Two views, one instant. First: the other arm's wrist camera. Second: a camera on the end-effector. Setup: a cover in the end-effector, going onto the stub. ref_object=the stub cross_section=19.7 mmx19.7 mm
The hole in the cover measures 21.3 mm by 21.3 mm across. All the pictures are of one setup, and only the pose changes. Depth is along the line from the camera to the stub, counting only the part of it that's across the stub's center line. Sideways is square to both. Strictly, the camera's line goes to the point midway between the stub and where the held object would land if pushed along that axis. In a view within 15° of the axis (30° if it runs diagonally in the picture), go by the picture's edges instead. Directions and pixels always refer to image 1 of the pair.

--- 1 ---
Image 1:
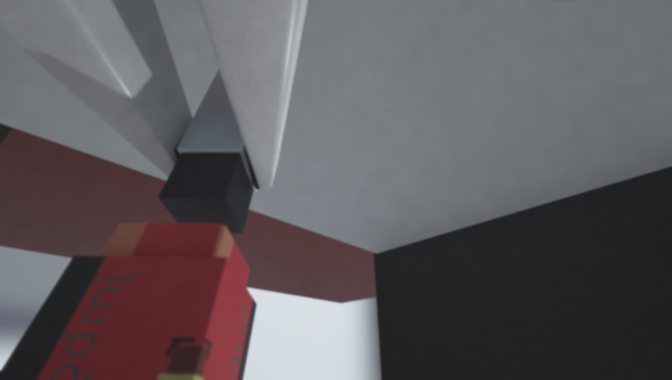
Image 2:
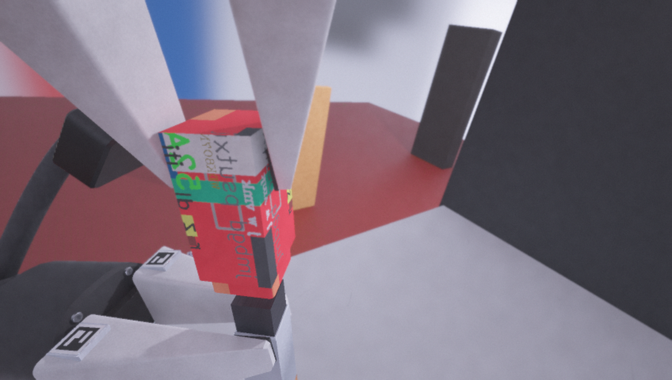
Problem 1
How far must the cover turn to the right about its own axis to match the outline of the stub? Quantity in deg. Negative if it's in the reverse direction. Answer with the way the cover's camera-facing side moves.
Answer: 0
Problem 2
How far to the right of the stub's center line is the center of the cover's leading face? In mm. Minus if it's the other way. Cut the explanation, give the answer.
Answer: 0
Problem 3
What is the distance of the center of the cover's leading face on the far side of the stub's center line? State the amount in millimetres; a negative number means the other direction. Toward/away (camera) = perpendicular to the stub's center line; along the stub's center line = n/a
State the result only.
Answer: 0
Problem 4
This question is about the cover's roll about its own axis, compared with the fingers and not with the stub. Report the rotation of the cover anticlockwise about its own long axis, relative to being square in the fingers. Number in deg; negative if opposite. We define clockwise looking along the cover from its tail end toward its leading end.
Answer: -6
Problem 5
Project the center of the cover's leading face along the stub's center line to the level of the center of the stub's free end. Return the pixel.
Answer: (203, 216)

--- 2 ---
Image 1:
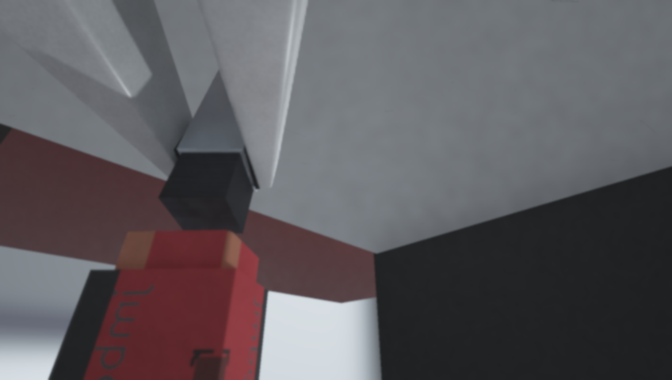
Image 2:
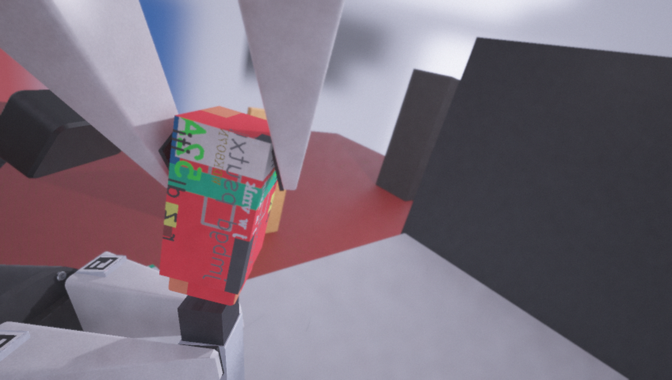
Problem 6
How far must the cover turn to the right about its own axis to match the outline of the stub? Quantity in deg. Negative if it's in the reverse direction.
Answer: +2
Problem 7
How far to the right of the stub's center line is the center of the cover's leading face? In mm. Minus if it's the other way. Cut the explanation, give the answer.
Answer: +2
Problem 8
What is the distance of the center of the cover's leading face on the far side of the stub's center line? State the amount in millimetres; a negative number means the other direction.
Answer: +1
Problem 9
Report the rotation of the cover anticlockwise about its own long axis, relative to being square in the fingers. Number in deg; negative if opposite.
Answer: 0
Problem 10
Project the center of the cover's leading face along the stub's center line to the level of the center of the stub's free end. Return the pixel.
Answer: (210, 220)

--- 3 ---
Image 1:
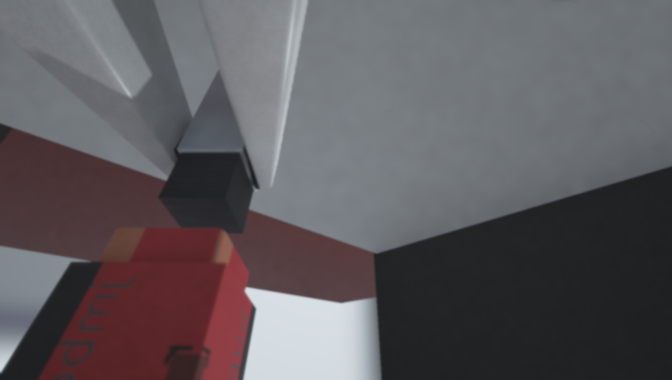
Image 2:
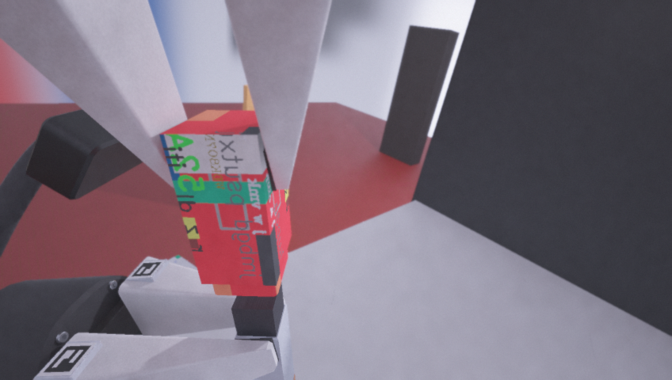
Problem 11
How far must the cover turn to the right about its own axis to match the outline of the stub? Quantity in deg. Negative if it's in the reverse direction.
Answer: 0
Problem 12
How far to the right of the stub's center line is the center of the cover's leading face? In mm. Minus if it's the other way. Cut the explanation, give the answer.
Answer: 0
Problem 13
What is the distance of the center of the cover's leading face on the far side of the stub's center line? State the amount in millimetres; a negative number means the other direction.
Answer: 0
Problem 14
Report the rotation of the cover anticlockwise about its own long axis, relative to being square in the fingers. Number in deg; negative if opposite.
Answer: 0
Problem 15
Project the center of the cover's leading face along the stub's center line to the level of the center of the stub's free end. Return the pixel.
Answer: (203, 217)

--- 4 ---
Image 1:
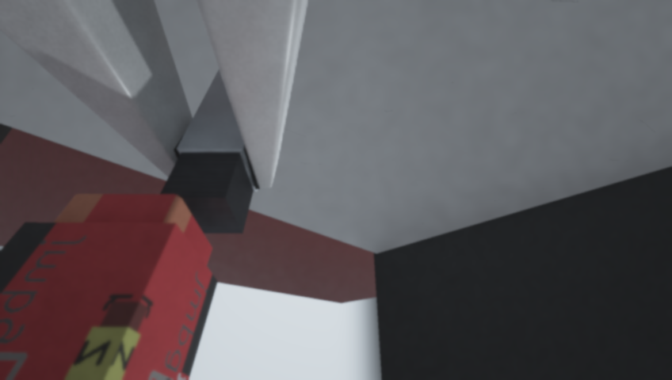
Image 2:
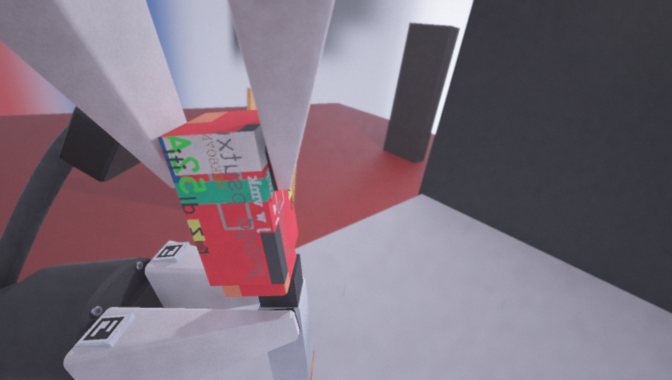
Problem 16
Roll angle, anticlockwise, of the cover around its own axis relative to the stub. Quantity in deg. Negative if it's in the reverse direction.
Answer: 0
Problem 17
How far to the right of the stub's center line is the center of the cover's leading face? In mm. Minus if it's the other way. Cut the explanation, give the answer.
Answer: -12
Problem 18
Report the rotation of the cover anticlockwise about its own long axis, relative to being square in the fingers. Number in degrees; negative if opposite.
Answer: 0
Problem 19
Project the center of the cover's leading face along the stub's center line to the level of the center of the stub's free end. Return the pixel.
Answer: (159, 209)

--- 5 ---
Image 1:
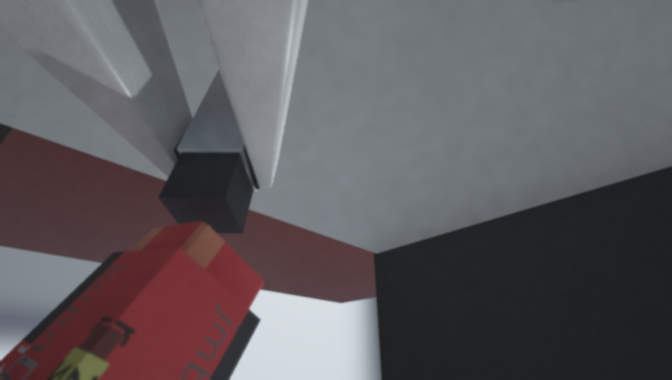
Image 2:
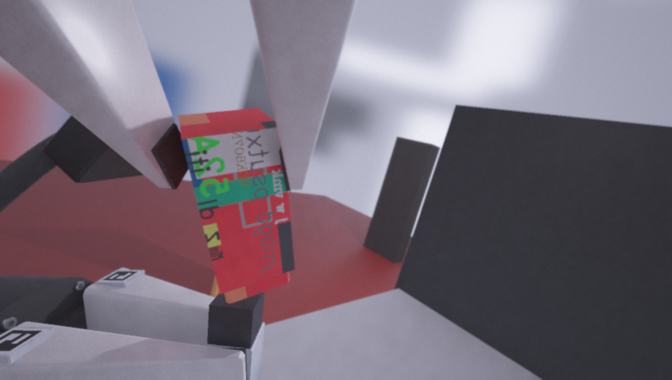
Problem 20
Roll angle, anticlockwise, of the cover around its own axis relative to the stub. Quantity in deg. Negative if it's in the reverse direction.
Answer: +29
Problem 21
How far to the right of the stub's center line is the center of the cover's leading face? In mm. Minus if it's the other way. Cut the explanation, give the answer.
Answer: +5
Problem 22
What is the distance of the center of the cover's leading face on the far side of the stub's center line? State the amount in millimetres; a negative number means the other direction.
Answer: +3
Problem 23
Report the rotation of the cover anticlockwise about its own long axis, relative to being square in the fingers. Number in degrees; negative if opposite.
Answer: +29
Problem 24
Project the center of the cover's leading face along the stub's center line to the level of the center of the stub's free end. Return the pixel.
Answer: (218, 226)

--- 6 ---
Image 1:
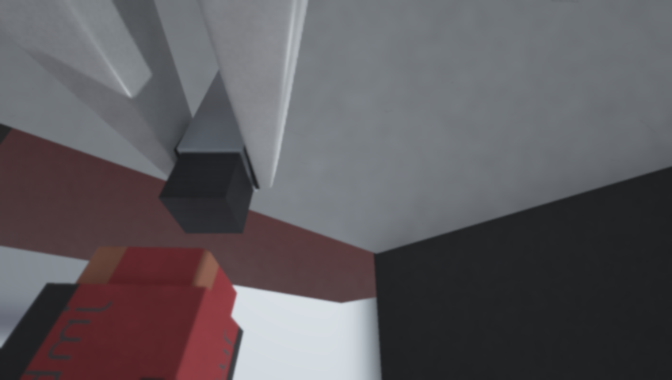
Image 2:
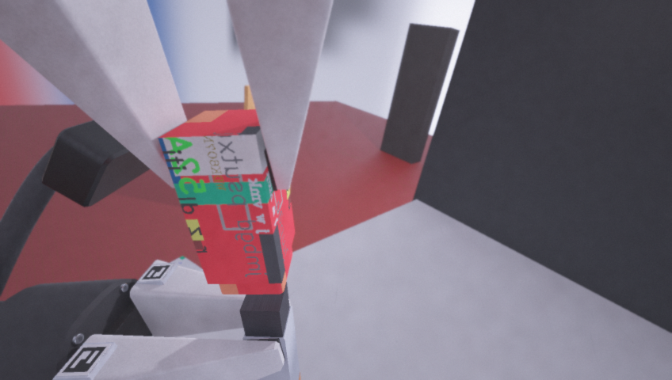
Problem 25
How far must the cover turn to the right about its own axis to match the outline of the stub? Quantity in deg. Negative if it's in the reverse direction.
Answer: +1
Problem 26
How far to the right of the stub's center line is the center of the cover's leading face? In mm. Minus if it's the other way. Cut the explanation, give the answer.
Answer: -2
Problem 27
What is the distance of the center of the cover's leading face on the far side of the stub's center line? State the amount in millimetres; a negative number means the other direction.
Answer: +2
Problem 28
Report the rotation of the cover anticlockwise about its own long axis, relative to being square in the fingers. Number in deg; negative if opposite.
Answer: +1
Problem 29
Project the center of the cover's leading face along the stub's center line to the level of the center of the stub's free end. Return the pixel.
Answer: (196, 218)
